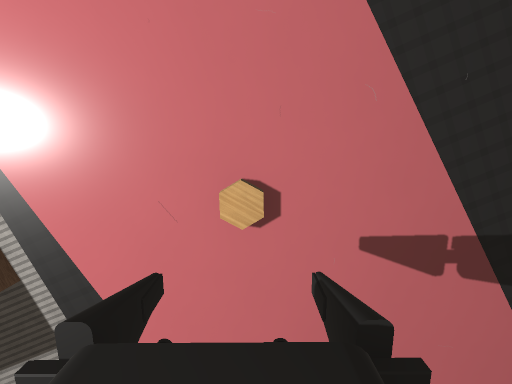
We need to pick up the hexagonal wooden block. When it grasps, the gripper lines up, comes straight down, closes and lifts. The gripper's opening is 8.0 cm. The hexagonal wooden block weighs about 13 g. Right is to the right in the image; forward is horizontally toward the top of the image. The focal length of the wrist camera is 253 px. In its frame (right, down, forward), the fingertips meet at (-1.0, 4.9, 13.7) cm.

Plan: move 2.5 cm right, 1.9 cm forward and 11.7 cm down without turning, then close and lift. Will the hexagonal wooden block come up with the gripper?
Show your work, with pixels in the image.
Open fingertips: (229, 201) and (311, 201)
Their height above the table: 0.5 cm
Way in: a finger hits the hexagonal wooden block at (227, 209).
Answer: No.
